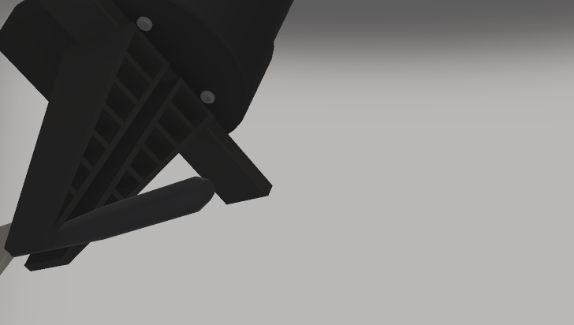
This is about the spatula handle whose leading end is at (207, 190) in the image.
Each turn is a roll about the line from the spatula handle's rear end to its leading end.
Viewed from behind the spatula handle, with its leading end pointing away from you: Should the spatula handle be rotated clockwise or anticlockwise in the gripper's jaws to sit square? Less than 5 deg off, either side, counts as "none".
clockwise
